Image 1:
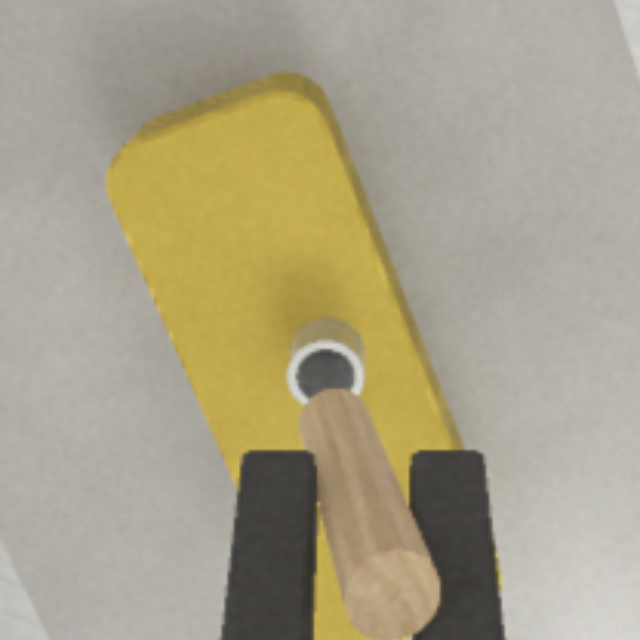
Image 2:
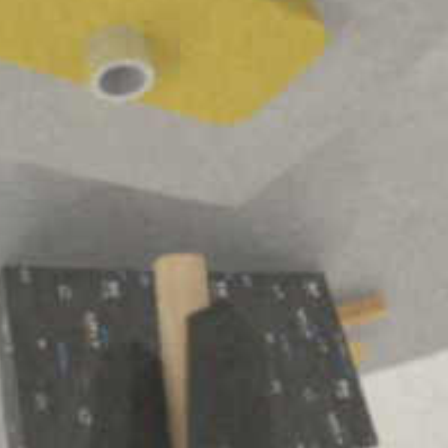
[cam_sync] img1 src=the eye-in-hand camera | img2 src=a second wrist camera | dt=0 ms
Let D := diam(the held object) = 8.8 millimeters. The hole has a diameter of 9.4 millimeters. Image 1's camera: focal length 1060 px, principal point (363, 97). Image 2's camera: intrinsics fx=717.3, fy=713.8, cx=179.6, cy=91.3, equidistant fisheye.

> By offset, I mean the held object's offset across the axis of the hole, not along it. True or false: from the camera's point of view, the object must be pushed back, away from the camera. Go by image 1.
True

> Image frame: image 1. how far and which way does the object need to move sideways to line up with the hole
2 mm left

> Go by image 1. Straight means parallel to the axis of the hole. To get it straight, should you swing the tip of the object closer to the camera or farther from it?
closer

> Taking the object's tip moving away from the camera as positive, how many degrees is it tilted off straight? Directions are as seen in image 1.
5°

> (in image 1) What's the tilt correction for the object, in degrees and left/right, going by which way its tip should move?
9° right

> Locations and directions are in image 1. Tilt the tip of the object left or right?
Right

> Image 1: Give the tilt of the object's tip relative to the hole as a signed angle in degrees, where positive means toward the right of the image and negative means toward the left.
-9°
